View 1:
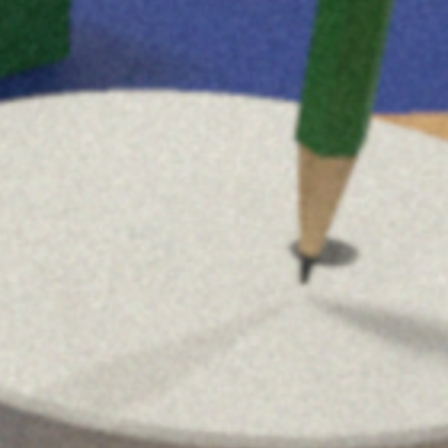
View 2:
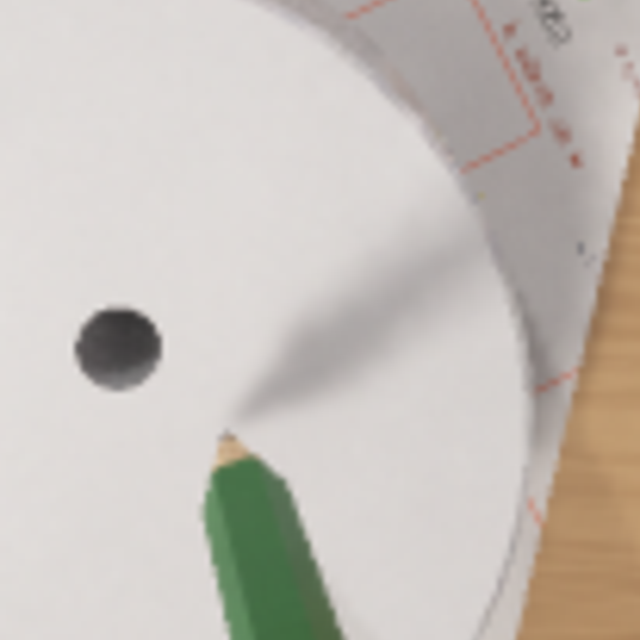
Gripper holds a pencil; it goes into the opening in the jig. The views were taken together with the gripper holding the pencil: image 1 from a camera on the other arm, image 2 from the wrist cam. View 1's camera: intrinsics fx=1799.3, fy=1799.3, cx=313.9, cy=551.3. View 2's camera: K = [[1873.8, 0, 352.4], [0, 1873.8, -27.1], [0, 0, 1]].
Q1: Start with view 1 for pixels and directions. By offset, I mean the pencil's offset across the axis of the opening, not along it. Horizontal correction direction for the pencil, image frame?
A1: right

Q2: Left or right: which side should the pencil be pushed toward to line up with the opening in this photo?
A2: right

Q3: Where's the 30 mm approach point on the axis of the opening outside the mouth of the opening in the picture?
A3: (350, 35)

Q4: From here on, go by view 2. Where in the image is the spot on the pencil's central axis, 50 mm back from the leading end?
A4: (279, 618)

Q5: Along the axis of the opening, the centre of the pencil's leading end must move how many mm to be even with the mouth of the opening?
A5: 2.0 mm

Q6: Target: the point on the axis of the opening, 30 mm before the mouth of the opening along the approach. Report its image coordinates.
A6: (94, 435)

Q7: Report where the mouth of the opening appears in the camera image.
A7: (118, 349)

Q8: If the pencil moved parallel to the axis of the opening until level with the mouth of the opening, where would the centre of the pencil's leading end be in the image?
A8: (226, 428)

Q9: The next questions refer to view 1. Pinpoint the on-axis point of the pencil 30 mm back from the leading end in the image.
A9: (343, 67)

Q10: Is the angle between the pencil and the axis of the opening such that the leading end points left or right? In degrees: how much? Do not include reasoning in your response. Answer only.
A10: left, 3 degrees

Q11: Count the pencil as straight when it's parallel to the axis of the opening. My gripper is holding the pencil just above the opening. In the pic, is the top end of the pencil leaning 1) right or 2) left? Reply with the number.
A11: 1

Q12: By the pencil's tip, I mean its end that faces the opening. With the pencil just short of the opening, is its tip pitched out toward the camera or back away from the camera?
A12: Back away from the camera

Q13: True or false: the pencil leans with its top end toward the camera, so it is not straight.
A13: True

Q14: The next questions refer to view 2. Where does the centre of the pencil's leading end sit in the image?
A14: (226, 434)

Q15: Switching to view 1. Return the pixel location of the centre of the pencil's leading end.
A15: (303, 283)

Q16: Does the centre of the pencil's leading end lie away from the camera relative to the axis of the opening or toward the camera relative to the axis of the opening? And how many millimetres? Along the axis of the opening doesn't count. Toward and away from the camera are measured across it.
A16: toward, 15.3 mm

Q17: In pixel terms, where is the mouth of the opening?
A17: (323, 251)

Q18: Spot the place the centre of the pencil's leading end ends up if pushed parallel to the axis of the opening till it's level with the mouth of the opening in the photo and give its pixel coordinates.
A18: (301, 297)
